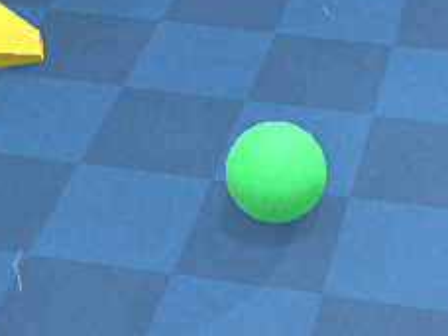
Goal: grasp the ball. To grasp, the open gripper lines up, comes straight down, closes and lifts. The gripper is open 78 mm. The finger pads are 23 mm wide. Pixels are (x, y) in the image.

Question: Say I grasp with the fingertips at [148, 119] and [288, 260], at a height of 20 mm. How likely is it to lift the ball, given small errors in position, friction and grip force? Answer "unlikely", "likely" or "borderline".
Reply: unlikely
